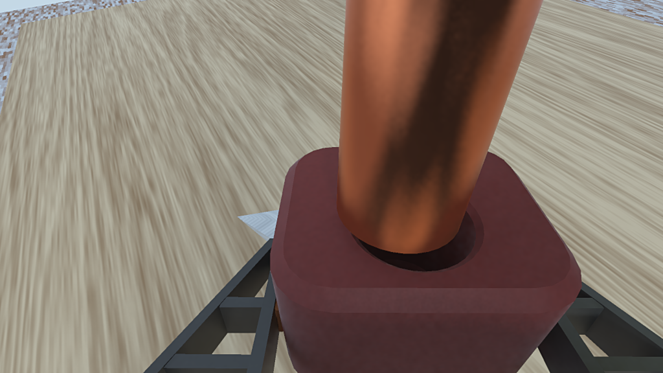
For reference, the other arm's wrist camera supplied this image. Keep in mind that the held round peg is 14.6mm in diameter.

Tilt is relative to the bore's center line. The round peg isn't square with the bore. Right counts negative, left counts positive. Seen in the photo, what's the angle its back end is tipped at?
-2°
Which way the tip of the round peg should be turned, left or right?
It should be turned to the right.
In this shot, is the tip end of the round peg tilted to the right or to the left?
It's tilted to the left.
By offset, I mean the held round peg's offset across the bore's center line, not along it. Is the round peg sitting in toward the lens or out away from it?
in
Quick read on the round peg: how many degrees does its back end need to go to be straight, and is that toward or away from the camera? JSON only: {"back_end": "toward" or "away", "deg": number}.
{"back_end": "toward", "deg": 2}
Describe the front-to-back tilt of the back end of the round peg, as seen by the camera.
Leaning away from the camera
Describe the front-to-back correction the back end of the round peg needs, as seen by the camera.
Leaning toward the camera
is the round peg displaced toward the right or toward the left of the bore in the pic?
toward the left
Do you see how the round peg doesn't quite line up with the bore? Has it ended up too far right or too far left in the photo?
It's ended up too far left.
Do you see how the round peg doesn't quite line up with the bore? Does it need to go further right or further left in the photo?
It needs to go further right.
